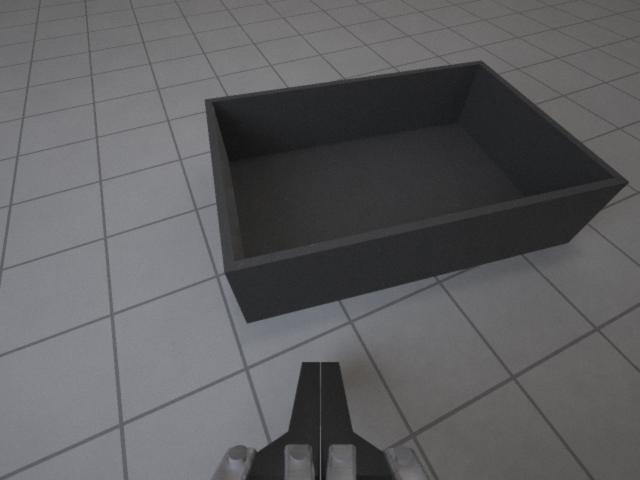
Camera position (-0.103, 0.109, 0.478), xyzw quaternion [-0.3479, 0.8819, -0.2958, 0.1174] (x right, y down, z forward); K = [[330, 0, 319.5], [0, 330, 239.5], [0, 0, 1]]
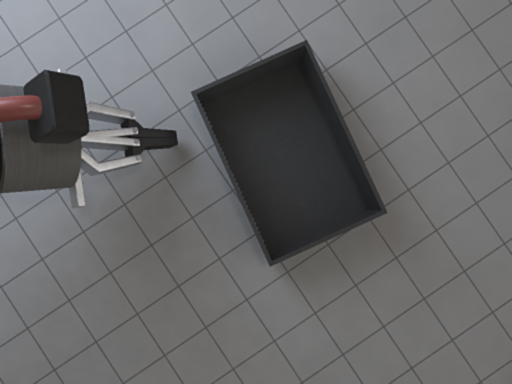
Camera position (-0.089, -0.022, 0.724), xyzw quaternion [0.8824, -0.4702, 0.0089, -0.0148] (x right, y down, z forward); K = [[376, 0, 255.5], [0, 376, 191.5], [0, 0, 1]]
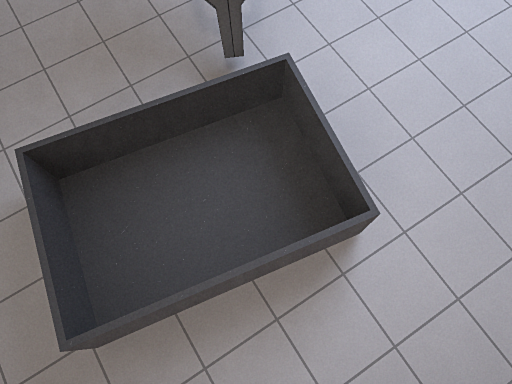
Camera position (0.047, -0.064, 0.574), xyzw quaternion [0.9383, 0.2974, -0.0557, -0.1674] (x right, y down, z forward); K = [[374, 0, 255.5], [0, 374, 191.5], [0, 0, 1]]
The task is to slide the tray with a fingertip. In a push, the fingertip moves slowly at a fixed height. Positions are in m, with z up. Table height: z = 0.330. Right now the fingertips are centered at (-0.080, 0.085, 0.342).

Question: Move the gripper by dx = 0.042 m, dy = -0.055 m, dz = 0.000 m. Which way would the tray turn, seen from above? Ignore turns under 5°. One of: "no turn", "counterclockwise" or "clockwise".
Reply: clockwise
